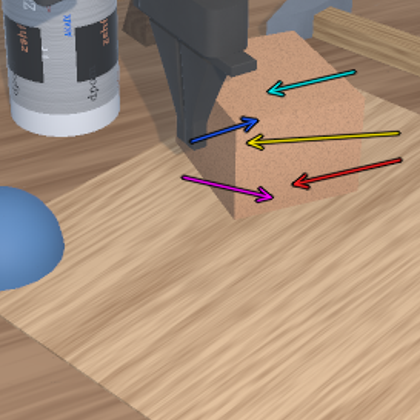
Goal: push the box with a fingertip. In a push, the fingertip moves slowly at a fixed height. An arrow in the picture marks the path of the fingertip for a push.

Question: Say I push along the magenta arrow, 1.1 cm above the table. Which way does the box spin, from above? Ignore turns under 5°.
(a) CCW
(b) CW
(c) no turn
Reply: a
